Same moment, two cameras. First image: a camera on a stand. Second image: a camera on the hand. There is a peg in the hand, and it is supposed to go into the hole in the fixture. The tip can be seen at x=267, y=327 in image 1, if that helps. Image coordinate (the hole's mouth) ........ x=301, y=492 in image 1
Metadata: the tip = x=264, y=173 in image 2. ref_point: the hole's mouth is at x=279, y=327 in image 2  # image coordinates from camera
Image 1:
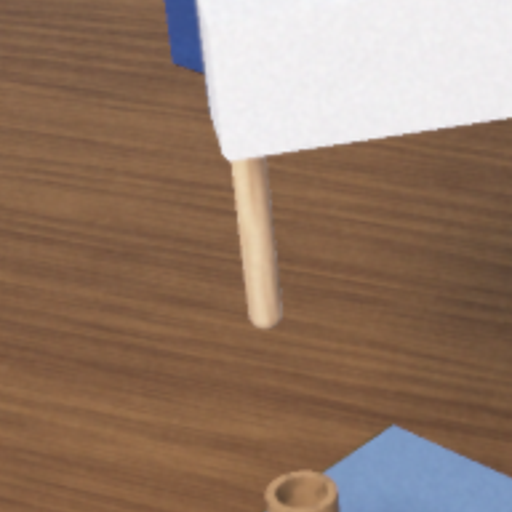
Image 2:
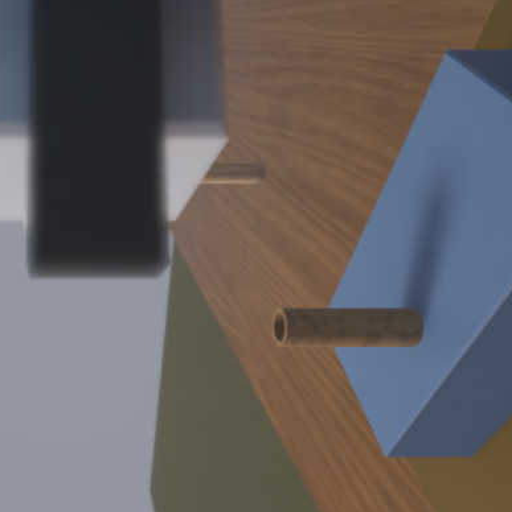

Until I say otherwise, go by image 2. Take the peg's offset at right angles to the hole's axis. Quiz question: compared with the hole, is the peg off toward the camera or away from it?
Away from it

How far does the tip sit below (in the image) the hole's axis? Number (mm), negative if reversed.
-39.7

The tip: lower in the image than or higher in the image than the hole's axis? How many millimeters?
higher, 39.7 mm
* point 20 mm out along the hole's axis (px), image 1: x=288, y=367
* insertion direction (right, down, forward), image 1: [0.10, 0.87, 0.48]
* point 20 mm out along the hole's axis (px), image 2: x=200, y=327
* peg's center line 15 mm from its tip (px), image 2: x=207, y=173
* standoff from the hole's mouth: 1.9 mm
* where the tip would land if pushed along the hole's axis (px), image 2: x=272, y=173
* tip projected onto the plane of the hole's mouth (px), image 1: x=268, y=337
